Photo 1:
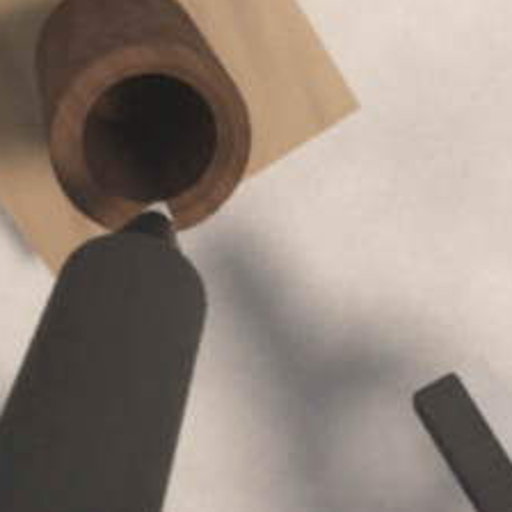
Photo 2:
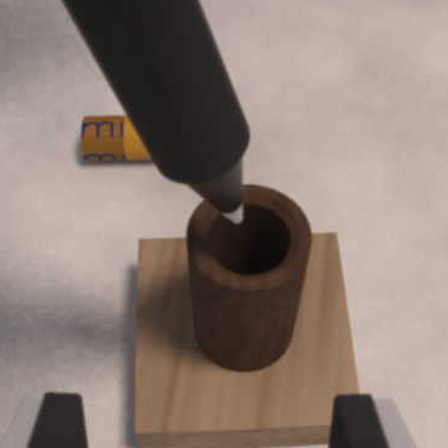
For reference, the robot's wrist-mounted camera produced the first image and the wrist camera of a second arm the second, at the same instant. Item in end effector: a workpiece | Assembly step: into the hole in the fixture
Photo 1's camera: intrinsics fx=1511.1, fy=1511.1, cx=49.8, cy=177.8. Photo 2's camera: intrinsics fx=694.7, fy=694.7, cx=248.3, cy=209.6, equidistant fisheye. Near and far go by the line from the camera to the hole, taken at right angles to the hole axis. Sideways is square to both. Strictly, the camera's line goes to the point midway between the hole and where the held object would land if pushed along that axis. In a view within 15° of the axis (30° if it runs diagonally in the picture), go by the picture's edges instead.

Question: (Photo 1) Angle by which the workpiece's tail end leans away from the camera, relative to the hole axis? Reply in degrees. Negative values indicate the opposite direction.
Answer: 2
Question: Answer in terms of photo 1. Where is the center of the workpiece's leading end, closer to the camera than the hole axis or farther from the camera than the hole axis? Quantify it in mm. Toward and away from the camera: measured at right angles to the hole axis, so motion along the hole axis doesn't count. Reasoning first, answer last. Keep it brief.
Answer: Photo 1: leading end at (159, 207), hole at (151, 142)
Photo 2: leading end at (237, 219), hole at (249, 233)
Let g be the gap along the axis, d the offset away from photo 1's camera, and s the offset to the right in photo 1
s ≈ -1.7 mm
In photo 1 it looks 7.3 mm out along the axis: 0.31 g + 0.95 d + 0.01 s = 7.3
In photo 2 it looks 2.4 mm out along the axis: 0.54 g - 0.84 d - 0.09 s = 2.4
Solving: g = 10.7 mm, d = 4.2 mm
Answer: Farther, 4.2 mm
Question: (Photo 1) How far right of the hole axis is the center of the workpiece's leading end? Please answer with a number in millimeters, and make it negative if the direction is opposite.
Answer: -1.7
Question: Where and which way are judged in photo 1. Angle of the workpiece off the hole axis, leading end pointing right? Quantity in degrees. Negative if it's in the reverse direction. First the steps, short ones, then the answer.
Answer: Leading end at (159, 207)
50 mm back along its center line: (78, 464)
If it were straight, that would be at (231, 403)
The difference has a component of 166.0 px left
At about 11.76 px/mm, that's 166.0 / 11.76 = 14.1 mm
Its tail end leans asin(14.1 / 50) = 16° that way, so its leading end points right
Answer: 16
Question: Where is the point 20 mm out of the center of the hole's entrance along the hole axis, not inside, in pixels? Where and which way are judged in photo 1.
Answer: (172, 195)
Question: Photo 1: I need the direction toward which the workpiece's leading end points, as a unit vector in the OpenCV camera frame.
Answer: [0.20, -0.42, 0.88]
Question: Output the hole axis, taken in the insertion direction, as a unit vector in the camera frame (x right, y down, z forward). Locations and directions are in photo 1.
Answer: [-0.05, -0.31, 0.95]
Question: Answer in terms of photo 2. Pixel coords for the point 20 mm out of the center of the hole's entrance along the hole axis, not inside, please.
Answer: (252, 170)
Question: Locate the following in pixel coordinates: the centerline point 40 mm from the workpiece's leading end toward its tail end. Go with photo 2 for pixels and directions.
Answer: (160, 58)
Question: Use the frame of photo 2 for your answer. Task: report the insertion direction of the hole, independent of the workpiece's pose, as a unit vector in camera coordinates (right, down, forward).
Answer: [-0.03, 0.57, 0.82]
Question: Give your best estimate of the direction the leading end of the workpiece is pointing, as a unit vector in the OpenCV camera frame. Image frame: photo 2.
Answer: [0.25, 0.56, 0.79]
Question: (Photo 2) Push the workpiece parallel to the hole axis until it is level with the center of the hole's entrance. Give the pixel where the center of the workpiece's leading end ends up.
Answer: (236, 250)
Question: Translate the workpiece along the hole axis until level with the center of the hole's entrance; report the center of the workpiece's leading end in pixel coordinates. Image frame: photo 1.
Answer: (149, 179)
